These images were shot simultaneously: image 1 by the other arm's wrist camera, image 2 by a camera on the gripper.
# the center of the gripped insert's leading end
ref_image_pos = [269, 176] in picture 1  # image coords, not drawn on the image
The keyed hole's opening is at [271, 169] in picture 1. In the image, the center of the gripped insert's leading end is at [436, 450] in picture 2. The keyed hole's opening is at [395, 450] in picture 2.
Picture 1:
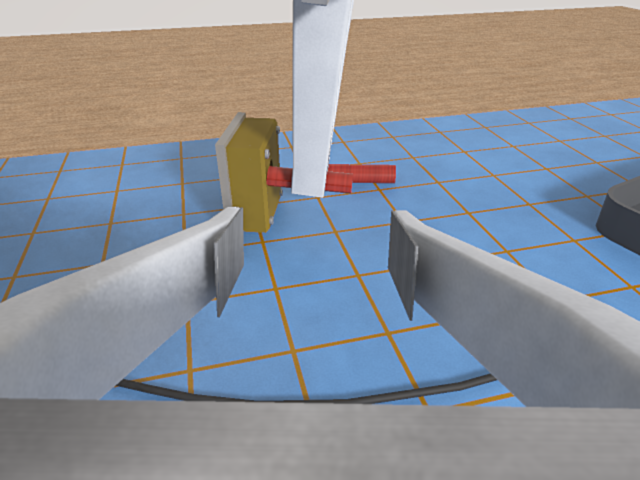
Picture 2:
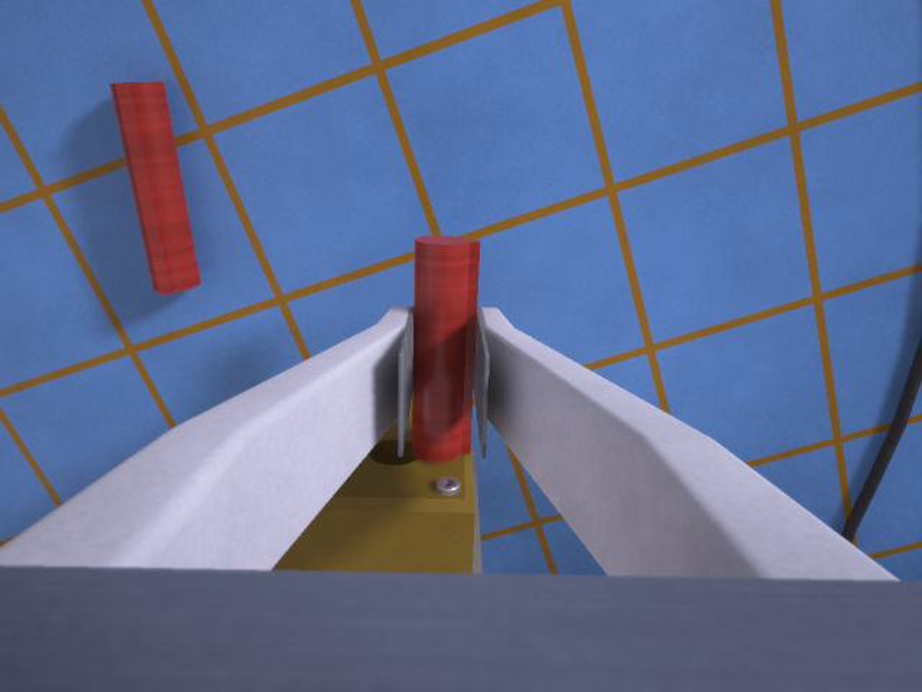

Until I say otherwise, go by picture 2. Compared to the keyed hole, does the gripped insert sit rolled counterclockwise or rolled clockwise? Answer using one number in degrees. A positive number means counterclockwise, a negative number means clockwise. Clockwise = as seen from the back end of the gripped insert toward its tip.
+0.4

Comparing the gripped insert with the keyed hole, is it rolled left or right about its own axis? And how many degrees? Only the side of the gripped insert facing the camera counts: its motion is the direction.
Right, 0.4°

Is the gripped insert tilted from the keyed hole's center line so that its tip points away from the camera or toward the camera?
Toward

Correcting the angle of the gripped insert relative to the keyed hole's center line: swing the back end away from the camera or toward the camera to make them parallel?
Toward

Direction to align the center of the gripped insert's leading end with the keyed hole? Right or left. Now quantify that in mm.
Left, 9.4 mm

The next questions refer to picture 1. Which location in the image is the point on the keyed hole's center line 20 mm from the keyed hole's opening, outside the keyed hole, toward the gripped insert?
[304, 170]

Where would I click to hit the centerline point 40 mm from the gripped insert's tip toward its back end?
[338, 182]

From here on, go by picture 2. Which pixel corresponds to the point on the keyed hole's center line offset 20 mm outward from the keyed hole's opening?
[394, 370]

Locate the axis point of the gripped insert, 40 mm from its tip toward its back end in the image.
[441, 278]

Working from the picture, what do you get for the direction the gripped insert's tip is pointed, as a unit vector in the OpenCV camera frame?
[-0.03, 0.95, 0.32]

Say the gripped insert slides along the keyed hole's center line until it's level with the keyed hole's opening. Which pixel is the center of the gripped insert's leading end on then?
[436, 452]

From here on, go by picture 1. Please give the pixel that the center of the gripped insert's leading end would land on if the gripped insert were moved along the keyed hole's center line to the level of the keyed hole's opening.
[268, 176]

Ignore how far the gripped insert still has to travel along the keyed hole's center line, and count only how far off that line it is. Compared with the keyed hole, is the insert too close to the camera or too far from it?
Too close

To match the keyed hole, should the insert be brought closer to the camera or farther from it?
Farther
